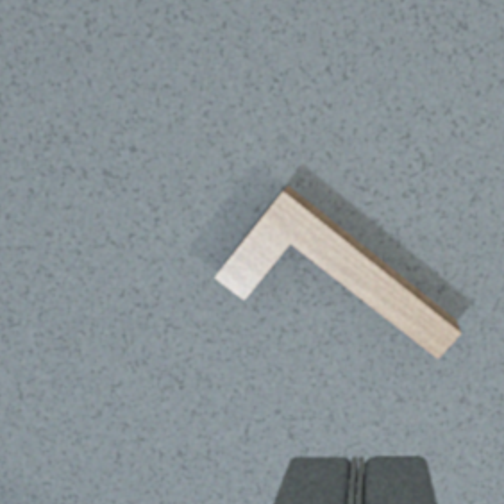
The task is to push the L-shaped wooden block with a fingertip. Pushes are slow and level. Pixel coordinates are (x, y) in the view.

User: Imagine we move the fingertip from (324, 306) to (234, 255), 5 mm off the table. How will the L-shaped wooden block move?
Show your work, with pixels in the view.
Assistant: In the view, it goes mostly left.
The center of mass is at (337, 268).
The push's line passes below the center of mass.
Pushing left, below the center of mass, turns it clockwise.
Answer: It slides, and turns clockwise by about 15° (seen from above).
